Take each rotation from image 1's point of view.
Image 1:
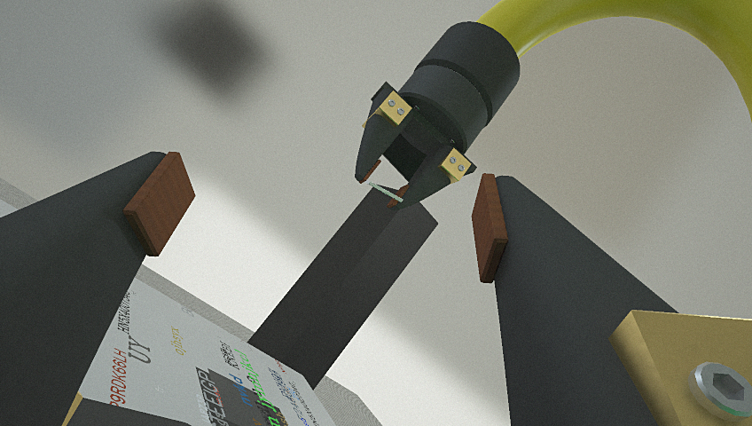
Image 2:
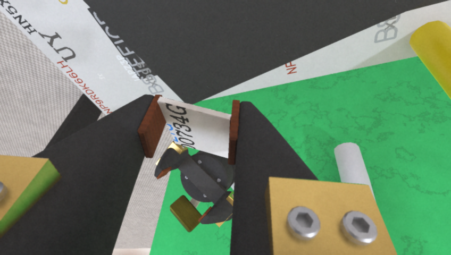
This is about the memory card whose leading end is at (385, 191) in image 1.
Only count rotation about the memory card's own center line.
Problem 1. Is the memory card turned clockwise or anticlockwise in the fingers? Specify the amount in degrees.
12 degrees anticlockwise
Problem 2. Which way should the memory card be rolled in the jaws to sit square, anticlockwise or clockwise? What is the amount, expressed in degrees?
12 degrees clockwise
